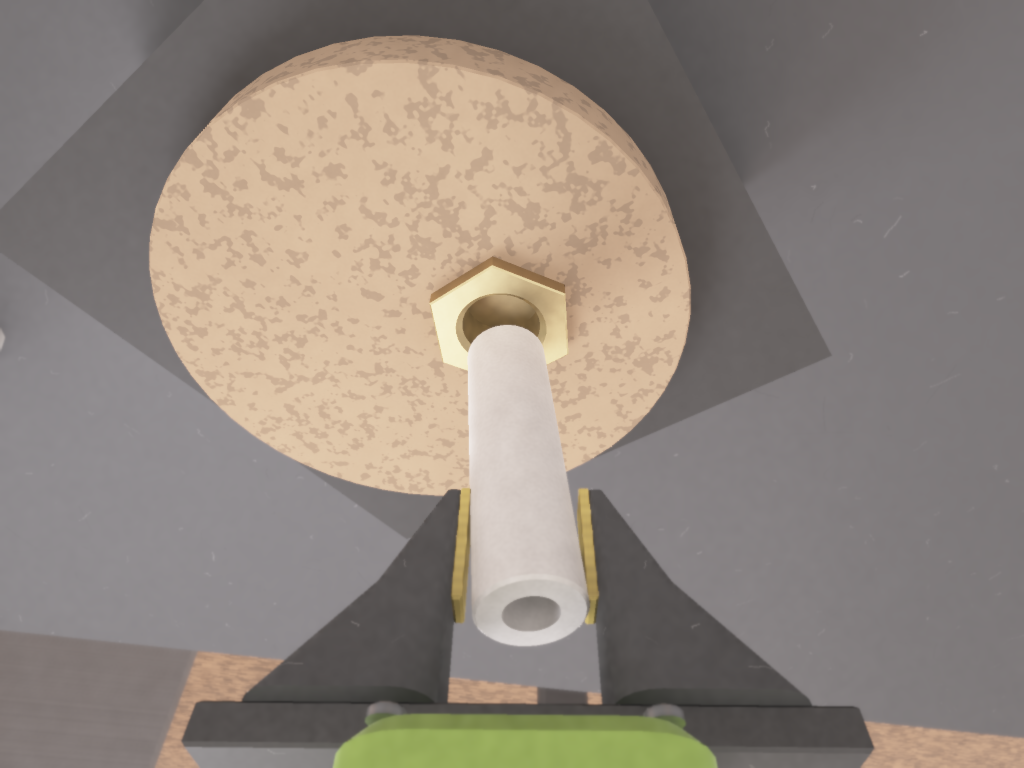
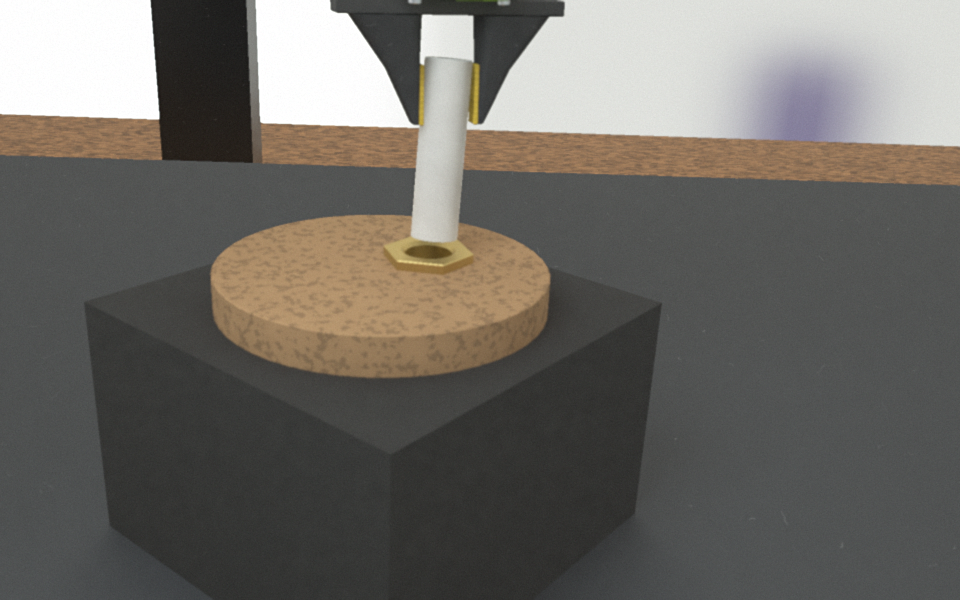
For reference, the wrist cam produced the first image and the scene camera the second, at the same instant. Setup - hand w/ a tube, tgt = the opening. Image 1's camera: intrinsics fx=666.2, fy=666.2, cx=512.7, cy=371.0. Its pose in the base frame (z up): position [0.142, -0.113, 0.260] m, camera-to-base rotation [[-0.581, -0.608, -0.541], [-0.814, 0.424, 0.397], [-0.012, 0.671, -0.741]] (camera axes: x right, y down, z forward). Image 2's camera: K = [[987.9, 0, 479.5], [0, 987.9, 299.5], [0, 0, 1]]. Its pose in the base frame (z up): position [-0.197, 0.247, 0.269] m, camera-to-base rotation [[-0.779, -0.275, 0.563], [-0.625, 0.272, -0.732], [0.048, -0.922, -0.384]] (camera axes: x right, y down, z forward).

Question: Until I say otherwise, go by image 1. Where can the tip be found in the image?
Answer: (506, 357)
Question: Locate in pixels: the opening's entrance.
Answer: (501, 330)
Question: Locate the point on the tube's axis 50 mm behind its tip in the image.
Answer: (521, 509)
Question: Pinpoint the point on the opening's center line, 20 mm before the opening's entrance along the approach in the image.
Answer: (498, 384)
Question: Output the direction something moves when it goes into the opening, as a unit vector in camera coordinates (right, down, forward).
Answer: [0.01, -0.67, 0.74]
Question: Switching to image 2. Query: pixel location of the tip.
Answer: (434, 236)
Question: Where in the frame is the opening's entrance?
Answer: (428, 249)
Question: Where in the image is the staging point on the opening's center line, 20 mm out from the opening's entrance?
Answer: (429, 203)
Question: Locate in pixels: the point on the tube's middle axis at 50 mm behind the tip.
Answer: (444, 115)
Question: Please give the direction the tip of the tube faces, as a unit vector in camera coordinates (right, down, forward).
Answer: [-0.09, 0.96, 0.27]
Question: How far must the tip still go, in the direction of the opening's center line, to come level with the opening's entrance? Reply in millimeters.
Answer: 6.6 mm
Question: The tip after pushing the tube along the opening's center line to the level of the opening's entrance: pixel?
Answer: (433, 252)
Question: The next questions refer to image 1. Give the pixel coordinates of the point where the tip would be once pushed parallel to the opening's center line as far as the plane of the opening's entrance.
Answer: (506, 340)
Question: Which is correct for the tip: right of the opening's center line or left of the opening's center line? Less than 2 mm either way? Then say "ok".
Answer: ok
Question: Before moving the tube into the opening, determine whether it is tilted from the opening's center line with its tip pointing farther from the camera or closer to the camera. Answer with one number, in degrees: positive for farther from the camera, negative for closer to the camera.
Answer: 6
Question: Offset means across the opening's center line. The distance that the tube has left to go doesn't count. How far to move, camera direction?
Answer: 3.3 mm toward the camera.
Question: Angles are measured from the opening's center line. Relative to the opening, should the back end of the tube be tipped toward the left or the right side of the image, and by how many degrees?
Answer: Toward the left side, 4 degrees
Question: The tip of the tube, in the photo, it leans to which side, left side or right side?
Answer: left
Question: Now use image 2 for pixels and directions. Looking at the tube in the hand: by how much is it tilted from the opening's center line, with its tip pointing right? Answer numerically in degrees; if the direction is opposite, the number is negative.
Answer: -3
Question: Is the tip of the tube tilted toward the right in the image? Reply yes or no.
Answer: no
